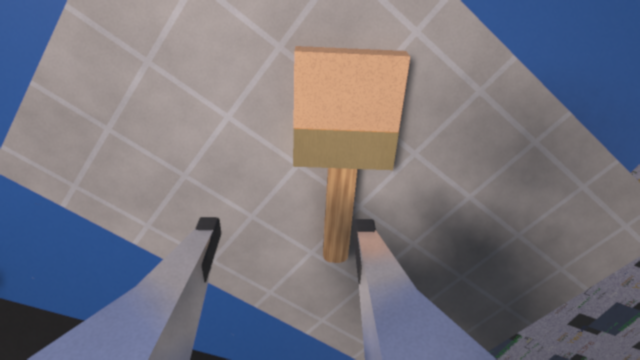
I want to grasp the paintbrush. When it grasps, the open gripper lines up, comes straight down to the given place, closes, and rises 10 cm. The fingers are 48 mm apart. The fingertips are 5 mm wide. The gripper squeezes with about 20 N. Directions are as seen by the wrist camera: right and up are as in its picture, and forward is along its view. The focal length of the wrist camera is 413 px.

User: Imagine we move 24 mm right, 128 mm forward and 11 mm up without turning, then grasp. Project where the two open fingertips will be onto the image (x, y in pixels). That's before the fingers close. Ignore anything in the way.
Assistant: (302, 188) and (374, 189)

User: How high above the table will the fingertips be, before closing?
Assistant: 5 mm

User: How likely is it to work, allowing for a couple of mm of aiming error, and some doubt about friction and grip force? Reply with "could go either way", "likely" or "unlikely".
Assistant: likely

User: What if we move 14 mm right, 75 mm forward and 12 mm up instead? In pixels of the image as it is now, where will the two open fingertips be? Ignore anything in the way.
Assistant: (279, 189) and (367, 190)

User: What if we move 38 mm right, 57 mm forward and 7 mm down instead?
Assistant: (323, 226) and (419, 227)

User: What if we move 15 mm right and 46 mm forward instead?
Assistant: (276, 215) and (378, 216)
